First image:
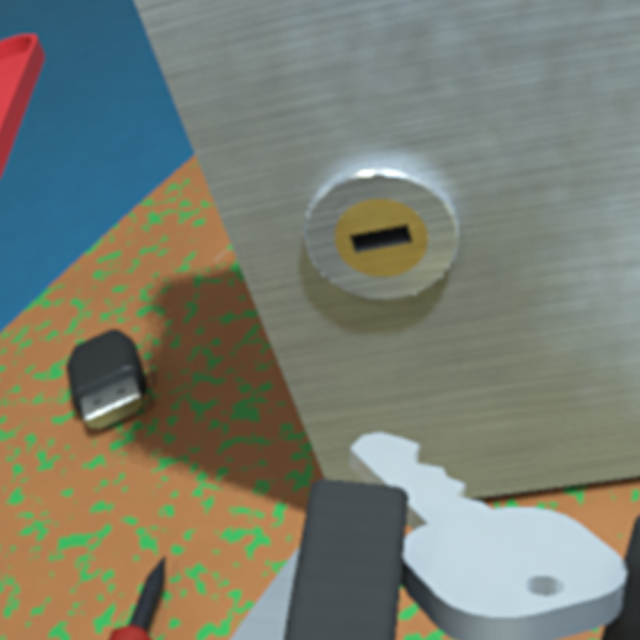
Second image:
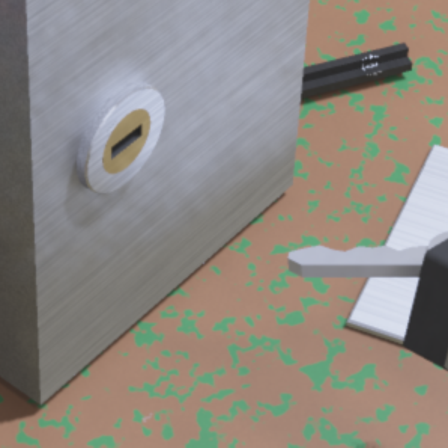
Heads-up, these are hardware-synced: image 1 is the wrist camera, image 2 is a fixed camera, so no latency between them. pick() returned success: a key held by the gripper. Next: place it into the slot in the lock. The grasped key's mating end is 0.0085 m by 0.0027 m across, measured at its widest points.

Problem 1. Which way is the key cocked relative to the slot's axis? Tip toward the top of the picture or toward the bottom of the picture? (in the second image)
down

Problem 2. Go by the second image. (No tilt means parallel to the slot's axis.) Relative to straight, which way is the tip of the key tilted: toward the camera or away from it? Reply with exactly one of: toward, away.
toward

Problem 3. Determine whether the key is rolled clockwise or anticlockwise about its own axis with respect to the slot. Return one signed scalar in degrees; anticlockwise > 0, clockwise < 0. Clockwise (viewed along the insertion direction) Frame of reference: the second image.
-18

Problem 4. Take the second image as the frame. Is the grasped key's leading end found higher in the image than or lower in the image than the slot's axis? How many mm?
3.5 mm lower

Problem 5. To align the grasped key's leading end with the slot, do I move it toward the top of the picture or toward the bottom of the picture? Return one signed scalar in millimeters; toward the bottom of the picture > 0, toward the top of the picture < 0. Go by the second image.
-3.5

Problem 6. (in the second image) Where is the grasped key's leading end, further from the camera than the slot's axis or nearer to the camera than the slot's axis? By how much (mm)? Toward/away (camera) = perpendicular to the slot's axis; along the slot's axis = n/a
4.0 mm further

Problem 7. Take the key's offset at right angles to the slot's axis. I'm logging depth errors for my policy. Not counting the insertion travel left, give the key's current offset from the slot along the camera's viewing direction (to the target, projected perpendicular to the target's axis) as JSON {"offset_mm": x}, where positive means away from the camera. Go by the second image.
{"offset_mm": 4.0}
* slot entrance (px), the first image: [381, 238]
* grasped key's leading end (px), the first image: [371, 443]
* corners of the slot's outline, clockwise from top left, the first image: [349, 234], [407, 223], [413, 242], [355, 253]
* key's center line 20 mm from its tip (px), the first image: [440, 506]
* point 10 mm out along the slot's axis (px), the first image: [377, 274]
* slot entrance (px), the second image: [126, 141]
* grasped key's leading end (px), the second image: [289, 261]
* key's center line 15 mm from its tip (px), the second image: [367, 261]
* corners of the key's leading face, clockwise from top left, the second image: [289, 251], [290, 264], [288, 270], [287, 257]
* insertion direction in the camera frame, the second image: [-0.78, -0.45, 0.44]
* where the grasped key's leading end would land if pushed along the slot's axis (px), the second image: [125, 161]
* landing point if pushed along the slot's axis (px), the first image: [387, 266]

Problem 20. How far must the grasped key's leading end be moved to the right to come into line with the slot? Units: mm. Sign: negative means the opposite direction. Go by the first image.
-1.5

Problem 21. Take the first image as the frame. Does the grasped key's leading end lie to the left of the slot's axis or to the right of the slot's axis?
right
